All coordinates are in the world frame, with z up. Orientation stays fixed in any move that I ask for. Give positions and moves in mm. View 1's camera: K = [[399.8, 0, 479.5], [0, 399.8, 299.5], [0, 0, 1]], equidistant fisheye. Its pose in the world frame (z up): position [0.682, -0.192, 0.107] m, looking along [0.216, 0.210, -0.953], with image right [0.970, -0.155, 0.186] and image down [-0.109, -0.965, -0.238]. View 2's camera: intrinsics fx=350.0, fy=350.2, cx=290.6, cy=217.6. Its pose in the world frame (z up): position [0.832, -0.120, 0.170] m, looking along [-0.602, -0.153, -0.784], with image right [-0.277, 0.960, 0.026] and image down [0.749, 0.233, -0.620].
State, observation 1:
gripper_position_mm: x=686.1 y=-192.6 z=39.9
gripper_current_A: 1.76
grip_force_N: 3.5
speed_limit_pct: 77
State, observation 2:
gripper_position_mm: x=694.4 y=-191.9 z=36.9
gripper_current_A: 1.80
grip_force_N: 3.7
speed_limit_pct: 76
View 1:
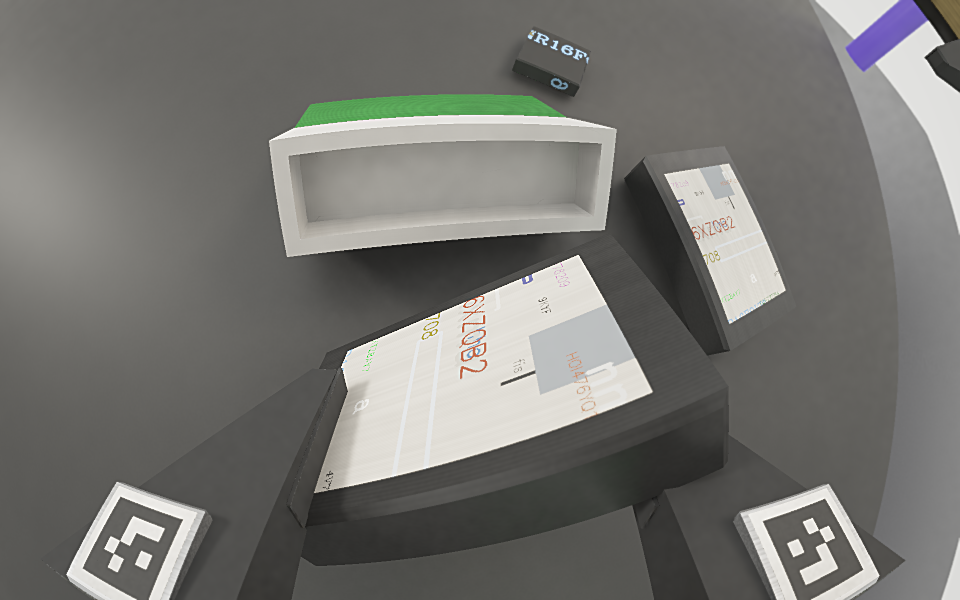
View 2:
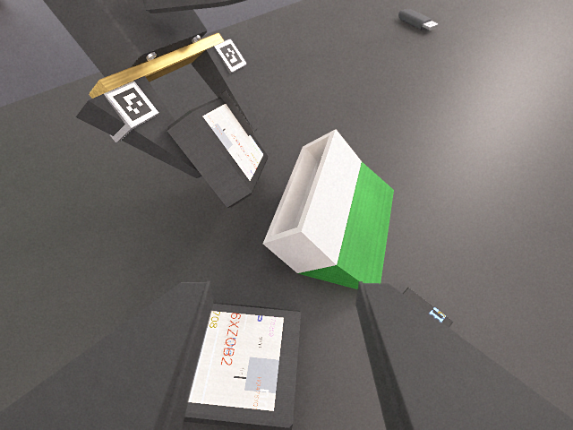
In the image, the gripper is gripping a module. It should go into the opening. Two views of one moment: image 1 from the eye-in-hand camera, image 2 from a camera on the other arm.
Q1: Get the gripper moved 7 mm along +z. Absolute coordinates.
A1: x=694.4 y=-191.9 z=43.9

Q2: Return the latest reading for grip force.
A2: 3.7 N
